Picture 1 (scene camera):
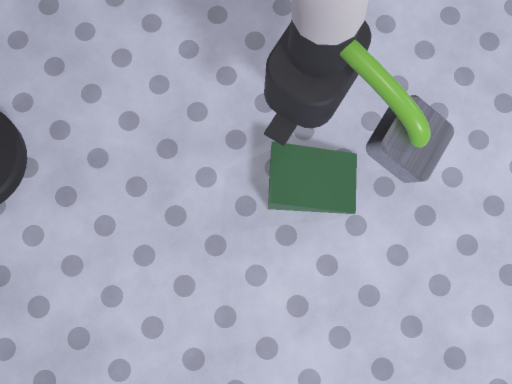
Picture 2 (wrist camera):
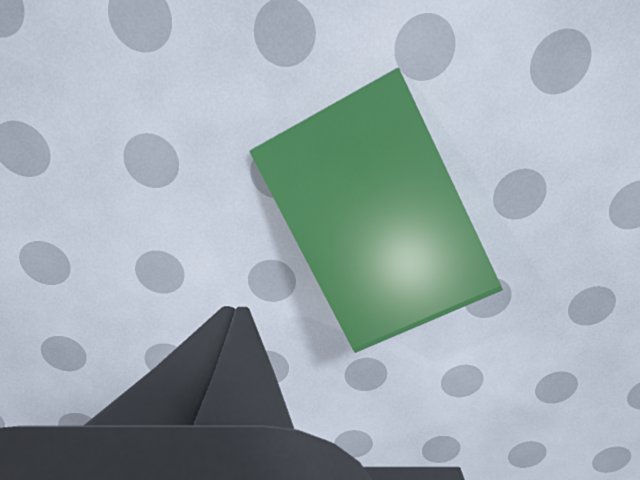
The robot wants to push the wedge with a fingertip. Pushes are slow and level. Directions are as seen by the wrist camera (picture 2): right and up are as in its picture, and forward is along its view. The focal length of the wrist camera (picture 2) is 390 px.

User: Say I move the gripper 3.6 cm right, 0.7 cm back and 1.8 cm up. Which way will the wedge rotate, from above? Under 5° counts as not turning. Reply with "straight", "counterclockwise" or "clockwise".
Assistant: straight
